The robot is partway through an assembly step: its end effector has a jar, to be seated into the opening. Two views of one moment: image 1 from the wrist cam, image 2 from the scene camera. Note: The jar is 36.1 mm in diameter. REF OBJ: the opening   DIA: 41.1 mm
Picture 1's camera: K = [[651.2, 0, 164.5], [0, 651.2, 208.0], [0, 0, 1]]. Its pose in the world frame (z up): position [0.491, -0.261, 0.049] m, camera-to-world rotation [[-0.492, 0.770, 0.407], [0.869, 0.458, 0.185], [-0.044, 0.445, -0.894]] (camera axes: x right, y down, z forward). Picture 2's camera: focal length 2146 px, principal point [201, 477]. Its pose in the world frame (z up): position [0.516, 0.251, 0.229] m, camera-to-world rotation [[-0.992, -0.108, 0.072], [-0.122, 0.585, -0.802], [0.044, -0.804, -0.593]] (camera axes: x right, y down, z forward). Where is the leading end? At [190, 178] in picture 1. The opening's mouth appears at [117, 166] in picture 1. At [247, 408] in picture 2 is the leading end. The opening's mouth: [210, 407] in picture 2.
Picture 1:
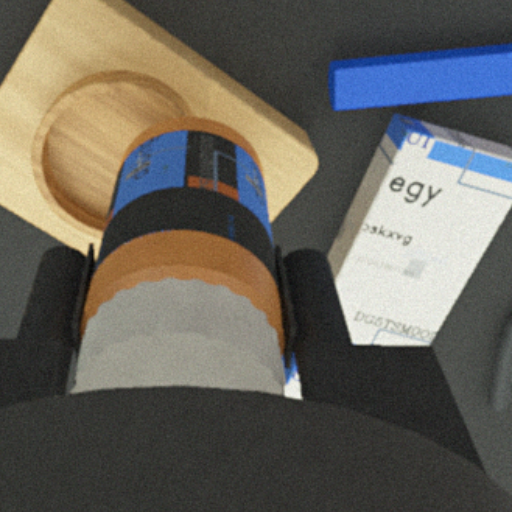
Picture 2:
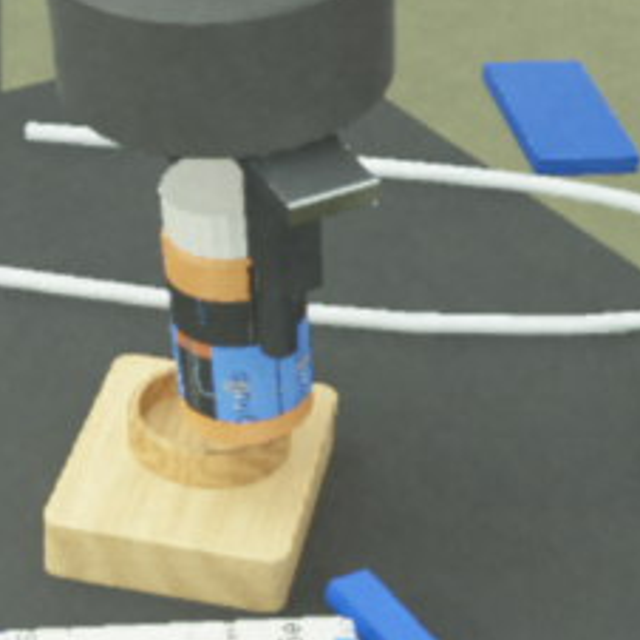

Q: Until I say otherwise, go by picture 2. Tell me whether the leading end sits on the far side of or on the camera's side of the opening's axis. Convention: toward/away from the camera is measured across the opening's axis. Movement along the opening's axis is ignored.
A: camera's side
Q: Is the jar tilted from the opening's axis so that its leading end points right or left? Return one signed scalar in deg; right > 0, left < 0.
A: 7
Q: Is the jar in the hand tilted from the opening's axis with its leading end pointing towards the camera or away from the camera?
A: away
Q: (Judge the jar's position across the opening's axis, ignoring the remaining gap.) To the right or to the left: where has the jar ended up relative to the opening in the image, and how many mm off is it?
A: To the right, 10.2 mm
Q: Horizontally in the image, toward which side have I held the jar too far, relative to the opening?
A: The right.
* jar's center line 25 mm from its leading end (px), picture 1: [187, 238]
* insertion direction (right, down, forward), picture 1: [0.04, -0.44, 0.89]
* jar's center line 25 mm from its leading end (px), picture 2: [241, 332]
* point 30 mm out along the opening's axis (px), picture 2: [216, 315]
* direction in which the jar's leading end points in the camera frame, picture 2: [0.08, 0.78, 0.62]
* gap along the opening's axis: 11.8 mm
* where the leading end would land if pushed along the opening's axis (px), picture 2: [245, 444]
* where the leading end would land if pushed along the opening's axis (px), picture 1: [191, 160]
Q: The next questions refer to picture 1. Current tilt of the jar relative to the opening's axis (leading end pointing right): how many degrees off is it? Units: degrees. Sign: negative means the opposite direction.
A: 0
